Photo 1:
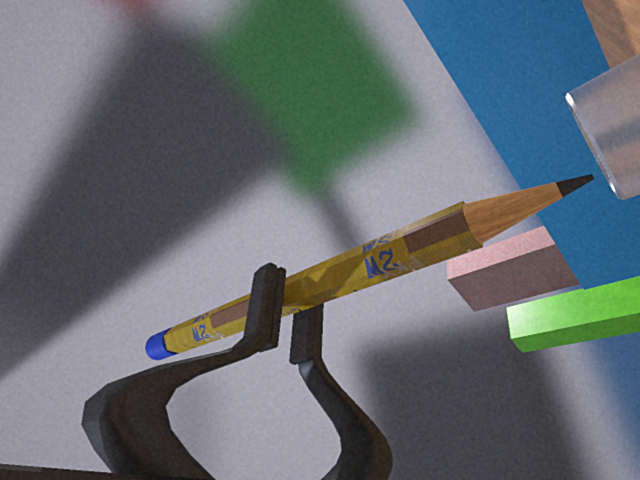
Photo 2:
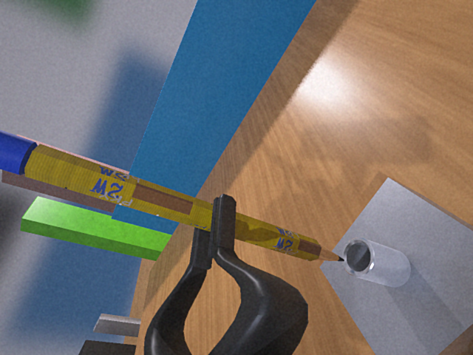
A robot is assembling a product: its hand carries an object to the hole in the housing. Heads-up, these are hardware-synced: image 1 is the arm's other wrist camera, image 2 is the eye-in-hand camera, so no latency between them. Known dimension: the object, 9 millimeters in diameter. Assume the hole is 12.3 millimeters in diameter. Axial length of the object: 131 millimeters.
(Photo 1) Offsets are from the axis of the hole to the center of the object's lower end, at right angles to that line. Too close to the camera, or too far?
Too far.
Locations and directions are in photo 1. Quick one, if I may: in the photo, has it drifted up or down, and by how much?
Down, 4 mm
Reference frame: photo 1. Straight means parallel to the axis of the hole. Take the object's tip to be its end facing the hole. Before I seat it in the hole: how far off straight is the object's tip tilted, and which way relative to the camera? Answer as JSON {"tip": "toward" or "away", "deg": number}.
{"tip": "away", "deg": 3.1}
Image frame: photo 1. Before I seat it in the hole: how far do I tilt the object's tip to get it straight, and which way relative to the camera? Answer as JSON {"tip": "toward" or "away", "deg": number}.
{"tip": "toward", "deg": 3.1}
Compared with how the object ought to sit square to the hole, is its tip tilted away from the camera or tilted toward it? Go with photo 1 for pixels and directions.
Away from the camera
